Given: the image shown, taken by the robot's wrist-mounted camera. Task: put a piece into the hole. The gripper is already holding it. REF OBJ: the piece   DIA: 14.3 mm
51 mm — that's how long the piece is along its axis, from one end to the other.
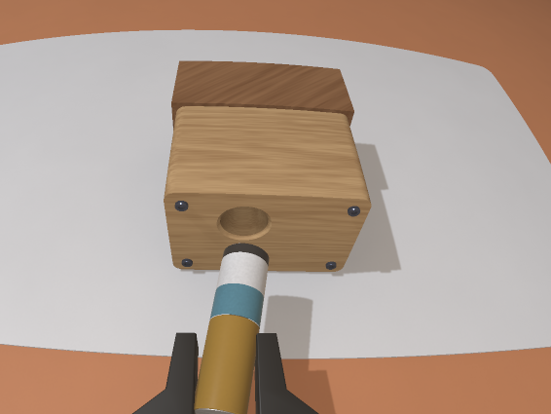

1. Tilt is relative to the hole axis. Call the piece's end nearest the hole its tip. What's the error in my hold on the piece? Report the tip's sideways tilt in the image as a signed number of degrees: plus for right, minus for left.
9°
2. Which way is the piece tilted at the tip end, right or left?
Right
